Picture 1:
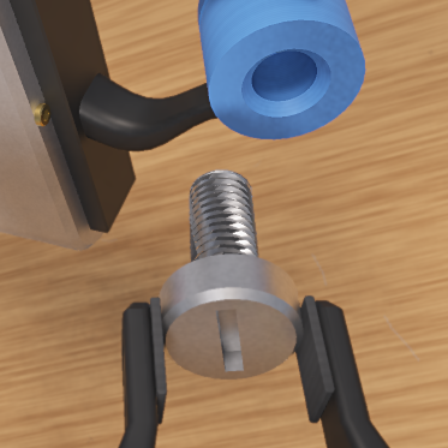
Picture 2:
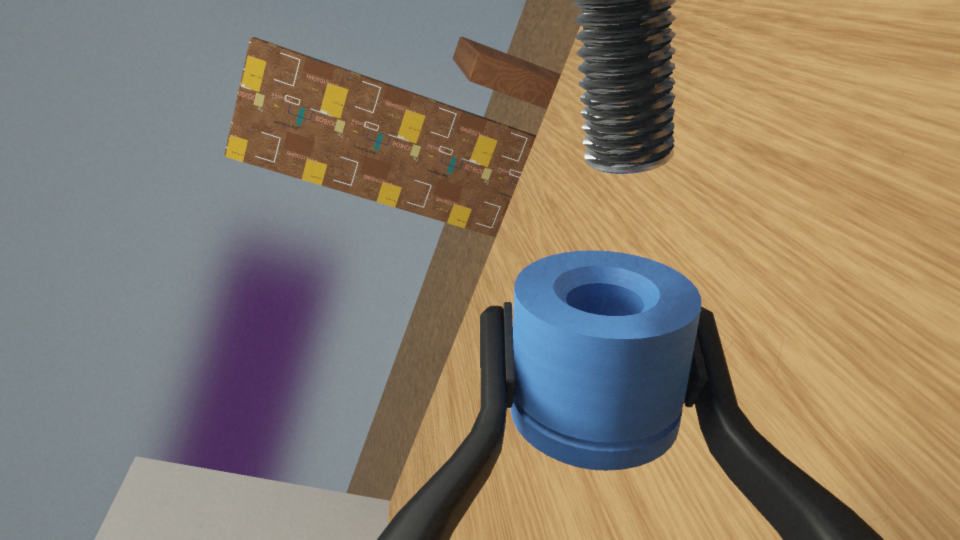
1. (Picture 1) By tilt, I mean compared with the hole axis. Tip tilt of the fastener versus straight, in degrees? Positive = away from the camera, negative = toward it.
+9°
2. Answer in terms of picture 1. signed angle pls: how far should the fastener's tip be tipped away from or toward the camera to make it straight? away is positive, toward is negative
-9°
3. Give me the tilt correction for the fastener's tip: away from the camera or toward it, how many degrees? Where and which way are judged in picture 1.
Toward the camera, 9°
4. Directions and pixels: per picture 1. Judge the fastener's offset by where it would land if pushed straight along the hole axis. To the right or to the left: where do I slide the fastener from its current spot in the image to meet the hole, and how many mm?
To the right, 13.7 mm
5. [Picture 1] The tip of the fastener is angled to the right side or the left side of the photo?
It is angled to the right side.
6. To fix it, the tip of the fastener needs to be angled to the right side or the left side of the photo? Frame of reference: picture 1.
It needs to be angled to the left side.
